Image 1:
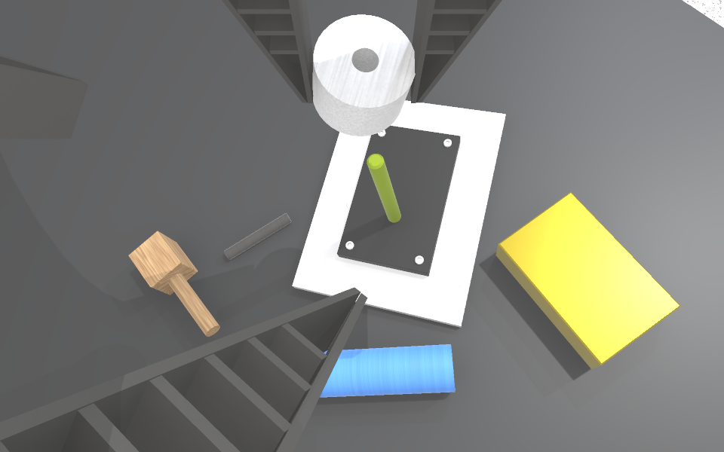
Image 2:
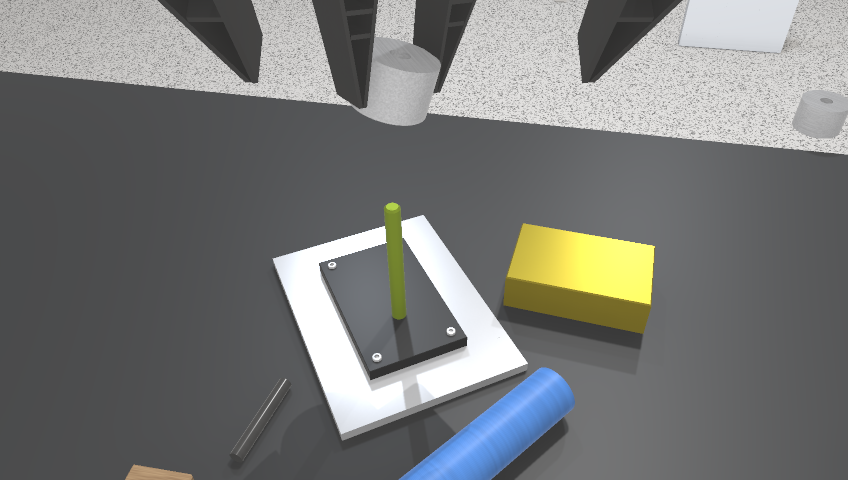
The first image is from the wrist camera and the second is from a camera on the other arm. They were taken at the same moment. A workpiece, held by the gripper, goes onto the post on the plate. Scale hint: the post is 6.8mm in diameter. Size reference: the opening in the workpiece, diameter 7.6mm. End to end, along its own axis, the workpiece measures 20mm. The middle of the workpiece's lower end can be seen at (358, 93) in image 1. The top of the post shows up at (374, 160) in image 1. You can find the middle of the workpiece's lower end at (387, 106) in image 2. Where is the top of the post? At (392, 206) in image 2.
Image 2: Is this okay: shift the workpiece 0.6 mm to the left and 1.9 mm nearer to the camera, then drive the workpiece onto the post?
Not yet. Swing the workpiece's top 17° to the left and 5° nearer to the camera, pivoting on its lower end. Then make that move, and push it straight on.
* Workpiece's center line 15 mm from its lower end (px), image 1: (363, 69)
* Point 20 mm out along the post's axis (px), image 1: (366, 135)
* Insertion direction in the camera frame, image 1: [0.18, 0.33, 0.93]
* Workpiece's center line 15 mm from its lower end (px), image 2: (397, 67)
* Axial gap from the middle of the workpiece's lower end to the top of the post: 44.2 mm
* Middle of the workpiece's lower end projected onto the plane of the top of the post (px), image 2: (393, 203)
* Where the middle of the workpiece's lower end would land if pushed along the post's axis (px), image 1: (378, 157)
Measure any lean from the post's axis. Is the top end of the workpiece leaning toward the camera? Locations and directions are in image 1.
Yes
